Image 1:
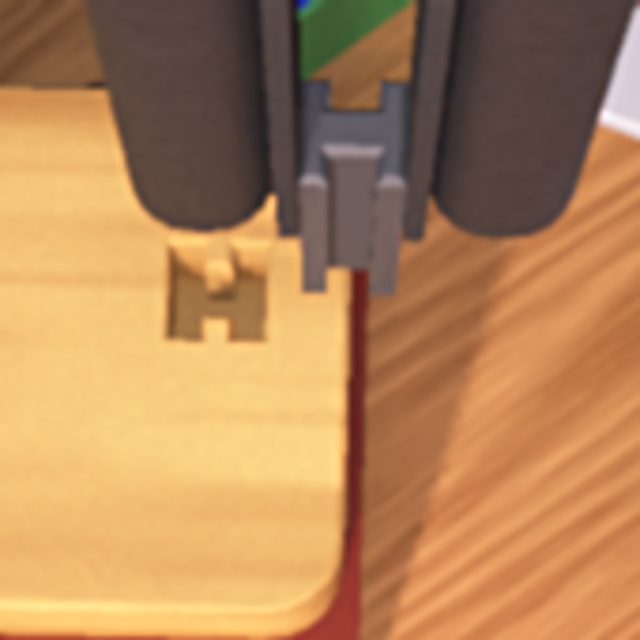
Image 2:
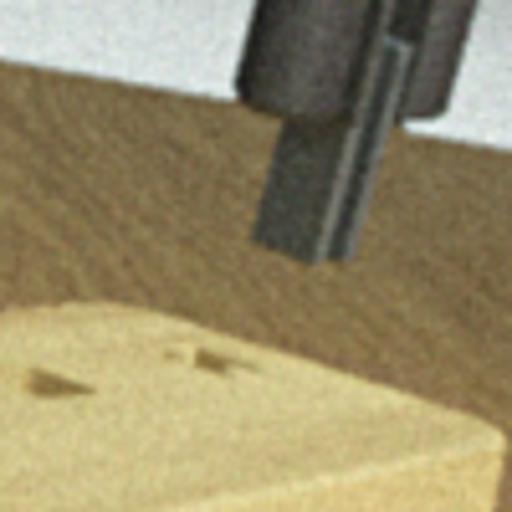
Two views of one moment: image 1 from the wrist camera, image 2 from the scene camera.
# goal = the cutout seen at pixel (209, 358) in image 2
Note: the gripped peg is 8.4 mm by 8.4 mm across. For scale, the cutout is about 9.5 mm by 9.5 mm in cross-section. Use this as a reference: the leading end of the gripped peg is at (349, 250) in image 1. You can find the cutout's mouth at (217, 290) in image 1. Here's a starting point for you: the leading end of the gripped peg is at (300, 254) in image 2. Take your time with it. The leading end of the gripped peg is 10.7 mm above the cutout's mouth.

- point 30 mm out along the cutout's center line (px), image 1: (199, 127)
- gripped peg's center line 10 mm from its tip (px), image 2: (325, 164)
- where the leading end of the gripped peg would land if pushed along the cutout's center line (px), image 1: (347, 301)
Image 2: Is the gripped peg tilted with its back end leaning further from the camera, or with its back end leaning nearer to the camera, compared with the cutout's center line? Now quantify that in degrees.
3° nearer
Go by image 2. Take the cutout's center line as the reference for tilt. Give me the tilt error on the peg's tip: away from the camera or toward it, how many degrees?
Away from the camera, 3°
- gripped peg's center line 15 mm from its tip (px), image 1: (352, 181)
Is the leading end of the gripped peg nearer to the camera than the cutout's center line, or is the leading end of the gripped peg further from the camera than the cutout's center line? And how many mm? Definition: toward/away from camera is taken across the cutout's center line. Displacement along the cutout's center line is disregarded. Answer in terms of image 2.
10.3 mm further
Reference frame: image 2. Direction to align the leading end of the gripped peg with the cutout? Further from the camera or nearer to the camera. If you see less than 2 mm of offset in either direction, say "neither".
nearer
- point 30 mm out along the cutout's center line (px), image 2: (268, 72)
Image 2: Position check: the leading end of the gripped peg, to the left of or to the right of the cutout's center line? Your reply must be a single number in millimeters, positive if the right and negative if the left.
7.2
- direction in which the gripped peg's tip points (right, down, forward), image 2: [-0.26, 0.96, 0.02]
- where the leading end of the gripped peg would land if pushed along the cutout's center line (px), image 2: (280, 352)
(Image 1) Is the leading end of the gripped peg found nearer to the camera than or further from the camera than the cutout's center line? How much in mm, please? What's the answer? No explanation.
1.6 mm nearer
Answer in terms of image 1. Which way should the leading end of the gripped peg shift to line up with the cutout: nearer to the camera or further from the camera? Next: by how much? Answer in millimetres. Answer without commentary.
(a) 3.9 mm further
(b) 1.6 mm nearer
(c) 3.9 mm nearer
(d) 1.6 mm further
d
